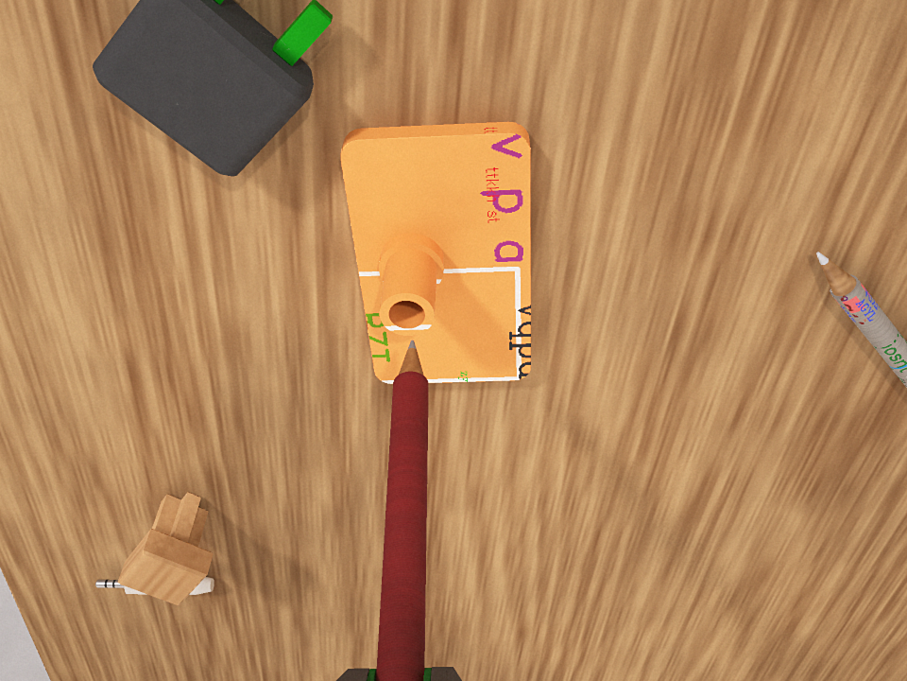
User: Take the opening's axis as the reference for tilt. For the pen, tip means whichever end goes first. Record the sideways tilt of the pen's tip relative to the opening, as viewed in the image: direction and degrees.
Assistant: Left, 1.9°

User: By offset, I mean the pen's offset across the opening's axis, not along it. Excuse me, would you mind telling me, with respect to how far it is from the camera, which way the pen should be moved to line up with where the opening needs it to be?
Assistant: Nearer the camera

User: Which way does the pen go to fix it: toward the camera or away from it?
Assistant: Toward the camera, 2.9 mm.

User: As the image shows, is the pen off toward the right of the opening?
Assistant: Yes

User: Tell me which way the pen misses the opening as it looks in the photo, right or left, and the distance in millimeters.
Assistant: Right, 2.2 millimeters
